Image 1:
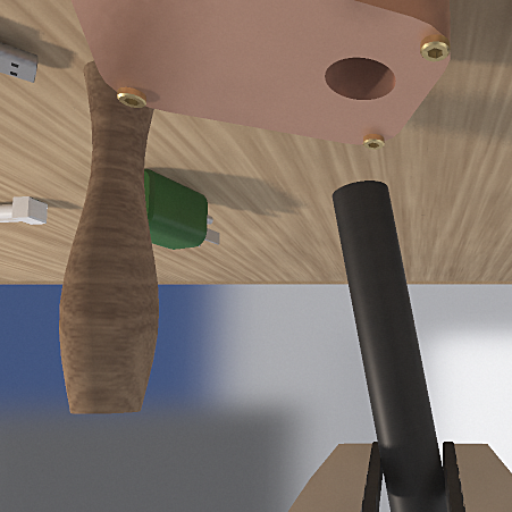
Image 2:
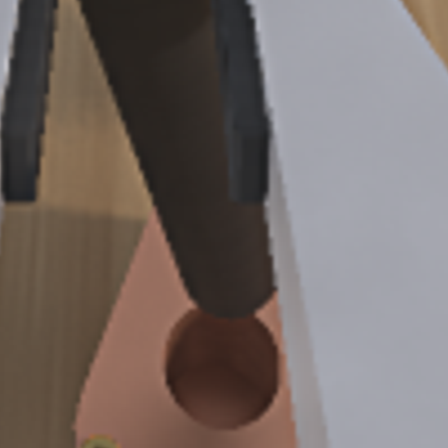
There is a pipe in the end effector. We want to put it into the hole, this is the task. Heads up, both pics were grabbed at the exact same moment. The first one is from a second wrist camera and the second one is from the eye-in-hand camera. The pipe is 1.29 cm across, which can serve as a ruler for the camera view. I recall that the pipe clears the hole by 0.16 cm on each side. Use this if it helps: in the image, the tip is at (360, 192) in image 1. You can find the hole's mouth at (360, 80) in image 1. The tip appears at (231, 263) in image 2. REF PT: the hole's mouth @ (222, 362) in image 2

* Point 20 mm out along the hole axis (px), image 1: (359, 165)
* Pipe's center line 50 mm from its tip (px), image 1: (401, 410)
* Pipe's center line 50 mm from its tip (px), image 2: (159, 32)
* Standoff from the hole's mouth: 26 mm
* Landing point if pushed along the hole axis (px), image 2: (221, 349)
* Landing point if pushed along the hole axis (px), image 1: (361, 84)
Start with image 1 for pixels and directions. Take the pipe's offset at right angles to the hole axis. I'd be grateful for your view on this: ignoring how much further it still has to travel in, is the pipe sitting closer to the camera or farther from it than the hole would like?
farther
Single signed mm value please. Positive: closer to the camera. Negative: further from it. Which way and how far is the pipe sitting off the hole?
-2
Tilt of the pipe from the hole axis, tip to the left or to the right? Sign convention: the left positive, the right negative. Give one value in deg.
11
